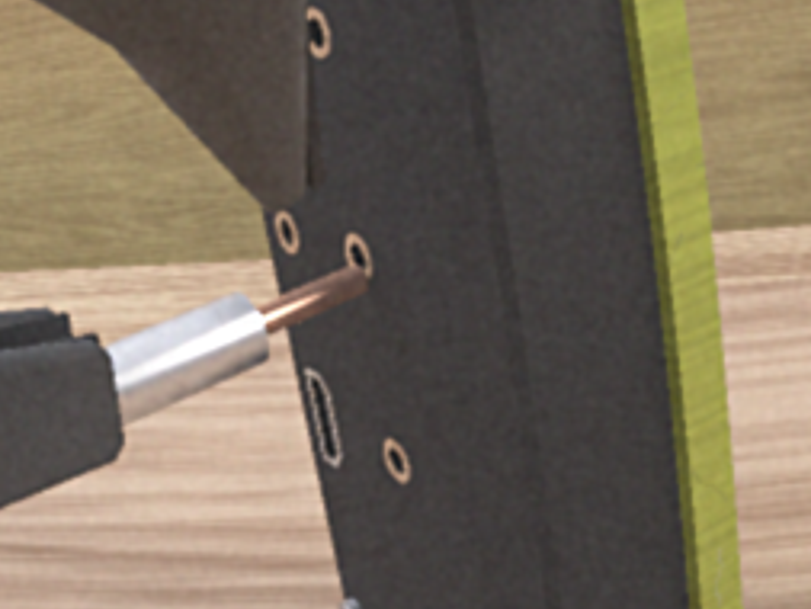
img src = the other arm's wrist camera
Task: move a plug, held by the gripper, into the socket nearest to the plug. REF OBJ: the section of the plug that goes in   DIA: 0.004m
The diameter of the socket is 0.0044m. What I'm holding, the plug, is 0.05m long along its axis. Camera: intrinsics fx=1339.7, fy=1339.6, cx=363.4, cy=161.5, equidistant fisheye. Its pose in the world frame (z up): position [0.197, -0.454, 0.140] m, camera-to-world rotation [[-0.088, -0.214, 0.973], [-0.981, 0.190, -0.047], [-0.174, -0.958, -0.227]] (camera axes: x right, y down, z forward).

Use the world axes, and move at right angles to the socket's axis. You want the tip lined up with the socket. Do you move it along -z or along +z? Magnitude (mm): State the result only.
+z, 1.7 mm
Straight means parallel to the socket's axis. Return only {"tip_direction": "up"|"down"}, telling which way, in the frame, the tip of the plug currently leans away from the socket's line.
{"tip_direction": "up"}
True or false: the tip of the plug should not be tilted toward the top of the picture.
True
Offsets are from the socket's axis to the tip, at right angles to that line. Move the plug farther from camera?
Yes
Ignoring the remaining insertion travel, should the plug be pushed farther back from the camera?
Yes.
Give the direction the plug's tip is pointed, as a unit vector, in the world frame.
[0.48, -0.88, 0.05]
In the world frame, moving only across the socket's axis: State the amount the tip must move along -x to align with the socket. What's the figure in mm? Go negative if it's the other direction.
-2.9
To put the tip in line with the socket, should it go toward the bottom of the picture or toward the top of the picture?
up
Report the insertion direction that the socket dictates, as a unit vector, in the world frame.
[0.43, -0.90, 0.00]
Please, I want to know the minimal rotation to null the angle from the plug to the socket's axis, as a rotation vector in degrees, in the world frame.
[3, 1, -3]
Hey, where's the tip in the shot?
(362, 277)
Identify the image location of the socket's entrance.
(358, 257)
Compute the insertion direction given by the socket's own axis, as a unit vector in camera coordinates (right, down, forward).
[0.85, -0.26, 0.46]
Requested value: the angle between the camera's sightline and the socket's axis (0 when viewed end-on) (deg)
64°
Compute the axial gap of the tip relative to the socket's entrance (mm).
1.6 mm
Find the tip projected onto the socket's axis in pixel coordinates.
(348, 261)
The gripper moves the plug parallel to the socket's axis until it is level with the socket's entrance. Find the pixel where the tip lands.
(372, 273)
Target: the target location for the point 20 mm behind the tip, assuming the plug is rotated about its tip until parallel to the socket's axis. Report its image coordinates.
(229, 323)
